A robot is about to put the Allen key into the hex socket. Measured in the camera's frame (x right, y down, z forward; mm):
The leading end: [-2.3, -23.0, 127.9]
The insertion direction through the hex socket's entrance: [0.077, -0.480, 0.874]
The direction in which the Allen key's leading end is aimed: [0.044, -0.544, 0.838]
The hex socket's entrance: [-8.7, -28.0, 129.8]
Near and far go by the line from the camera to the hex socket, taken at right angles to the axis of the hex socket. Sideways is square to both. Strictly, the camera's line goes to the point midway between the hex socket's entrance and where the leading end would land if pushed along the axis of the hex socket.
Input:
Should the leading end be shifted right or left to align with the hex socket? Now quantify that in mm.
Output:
left, 7 mm
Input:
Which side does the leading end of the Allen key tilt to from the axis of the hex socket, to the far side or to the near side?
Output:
near side
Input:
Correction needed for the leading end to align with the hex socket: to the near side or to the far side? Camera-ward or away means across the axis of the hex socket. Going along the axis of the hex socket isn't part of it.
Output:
near side
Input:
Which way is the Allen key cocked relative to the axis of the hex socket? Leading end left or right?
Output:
left
